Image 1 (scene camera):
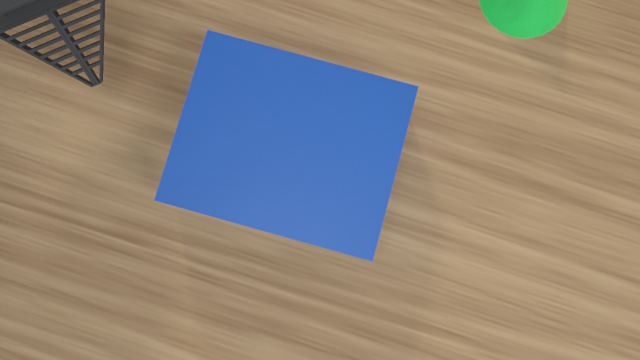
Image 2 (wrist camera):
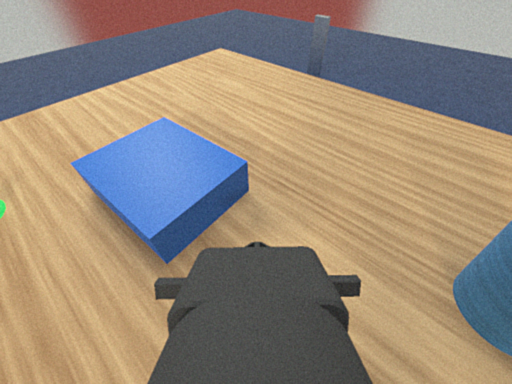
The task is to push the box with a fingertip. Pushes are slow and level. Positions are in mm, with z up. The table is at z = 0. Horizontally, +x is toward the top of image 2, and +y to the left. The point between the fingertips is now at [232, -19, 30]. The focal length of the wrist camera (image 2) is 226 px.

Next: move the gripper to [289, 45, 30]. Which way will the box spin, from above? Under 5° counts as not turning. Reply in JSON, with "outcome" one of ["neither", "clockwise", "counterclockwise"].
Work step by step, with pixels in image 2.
The push goes from [256, 244] to [183, 185].
In image 2, it goes mostly left.
The center of mass is at [165, 177]. Projected to the push's height, it's at [161, 169].
The push's line passes through the center of mass.
Pushing left, through the center of mass, slides it with almost no turn.
Answer: {"outcome": "neither"}

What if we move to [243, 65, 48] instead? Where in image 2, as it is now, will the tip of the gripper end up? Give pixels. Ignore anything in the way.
[132, 216]

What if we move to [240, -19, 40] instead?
[256, 226]

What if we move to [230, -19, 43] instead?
[256, 237]

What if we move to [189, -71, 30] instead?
[349, 312]

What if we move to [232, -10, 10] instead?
[246, 257]

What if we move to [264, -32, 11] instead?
[272, 221]
